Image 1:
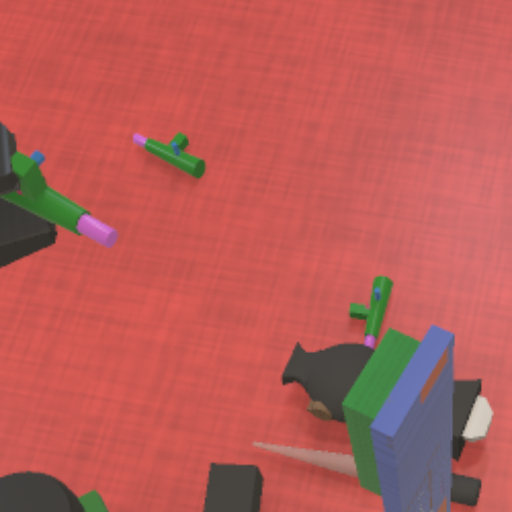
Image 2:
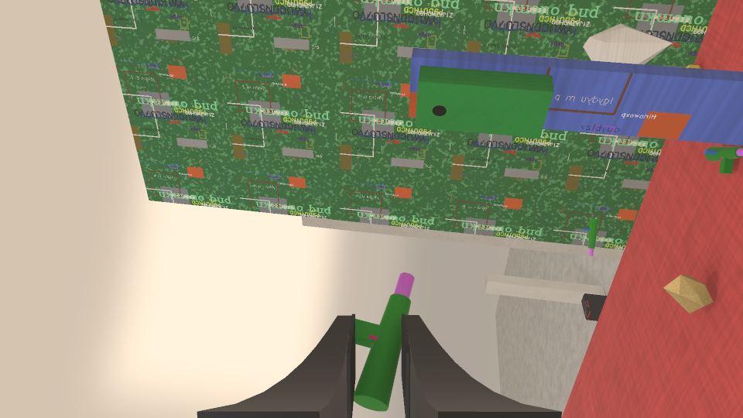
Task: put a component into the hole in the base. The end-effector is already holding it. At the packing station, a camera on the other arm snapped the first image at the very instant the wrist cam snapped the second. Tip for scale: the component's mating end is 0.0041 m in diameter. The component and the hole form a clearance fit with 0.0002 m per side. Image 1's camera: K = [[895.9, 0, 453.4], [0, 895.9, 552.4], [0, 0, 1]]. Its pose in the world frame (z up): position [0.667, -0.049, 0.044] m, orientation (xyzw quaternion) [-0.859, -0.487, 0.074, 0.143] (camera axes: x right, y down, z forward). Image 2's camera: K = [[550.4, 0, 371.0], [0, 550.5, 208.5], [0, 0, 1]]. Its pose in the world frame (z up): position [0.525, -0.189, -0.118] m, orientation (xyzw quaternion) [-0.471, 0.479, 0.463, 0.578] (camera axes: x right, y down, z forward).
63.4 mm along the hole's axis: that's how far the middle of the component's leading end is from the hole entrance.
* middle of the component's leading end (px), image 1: (111, 239)
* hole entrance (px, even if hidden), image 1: (372, 378)
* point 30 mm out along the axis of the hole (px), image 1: (247, 319)
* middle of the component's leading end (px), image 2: (407, 276)
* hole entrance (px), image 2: (439, 110)
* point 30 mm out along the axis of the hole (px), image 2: (433, 178)
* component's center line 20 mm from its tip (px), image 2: (386, 347)
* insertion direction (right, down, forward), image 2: [0.14, -0.77, 0.62]
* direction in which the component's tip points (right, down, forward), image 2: [0.28, -0.75, 0.59]
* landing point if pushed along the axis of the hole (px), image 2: (426, 113)
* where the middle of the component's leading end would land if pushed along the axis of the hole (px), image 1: (374, 361)

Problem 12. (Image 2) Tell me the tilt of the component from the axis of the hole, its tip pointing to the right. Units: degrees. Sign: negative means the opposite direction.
8.3

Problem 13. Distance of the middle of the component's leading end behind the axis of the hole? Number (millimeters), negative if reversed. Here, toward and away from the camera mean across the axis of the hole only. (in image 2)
1.6
